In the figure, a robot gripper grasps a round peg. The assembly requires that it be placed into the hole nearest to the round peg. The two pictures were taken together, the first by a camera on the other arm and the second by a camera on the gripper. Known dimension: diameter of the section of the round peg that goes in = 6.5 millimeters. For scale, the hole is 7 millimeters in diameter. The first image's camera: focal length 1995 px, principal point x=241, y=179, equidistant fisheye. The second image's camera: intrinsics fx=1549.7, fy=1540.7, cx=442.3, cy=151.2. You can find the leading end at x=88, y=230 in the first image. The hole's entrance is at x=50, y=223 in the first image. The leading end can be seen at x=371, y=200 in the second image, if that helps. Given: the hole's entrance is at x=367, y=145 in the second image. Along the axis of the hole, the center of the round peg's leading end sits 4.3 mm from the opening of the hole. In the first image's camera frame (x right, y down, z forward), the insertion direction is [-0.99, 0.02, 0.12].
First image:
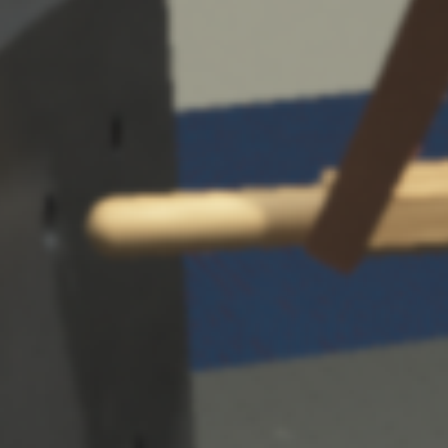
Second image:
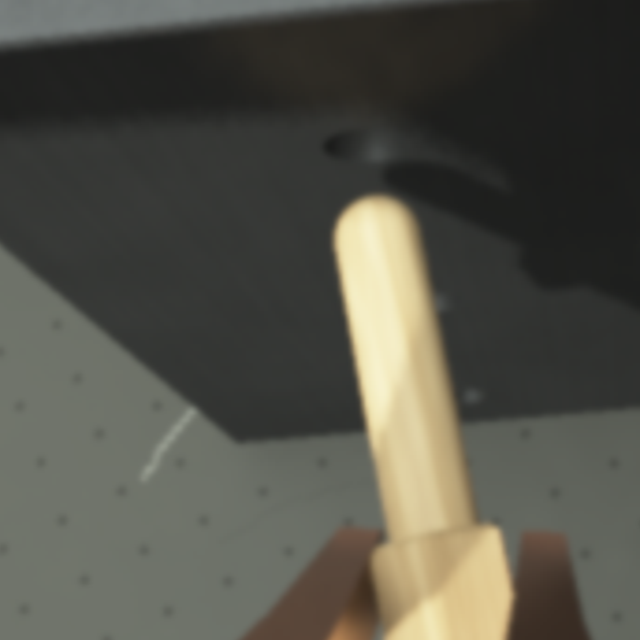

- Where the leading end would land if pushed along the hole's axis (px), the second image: x=368, y=149
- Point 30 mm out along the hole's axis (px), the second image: x=388, y=535
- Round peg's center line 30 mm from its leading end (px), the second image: x=446, y=590
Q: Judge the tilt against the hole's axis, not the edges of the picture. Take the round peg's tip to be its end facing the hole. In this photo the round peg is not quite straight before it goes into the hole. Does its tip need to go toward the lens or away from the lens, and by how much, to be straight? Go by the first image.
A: Away from the lens, 7°
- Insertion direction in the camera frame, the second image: [-0.07, -0.93, 0.37]
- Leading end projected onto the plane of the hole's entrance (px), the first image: x=50, y=231
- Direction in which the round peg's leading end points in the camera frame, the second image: [-0.19, -0.90, 0.39]
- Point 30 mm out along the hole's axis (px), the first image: x=317, y=217
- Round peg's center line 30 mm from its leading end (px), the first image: x=356, y=213
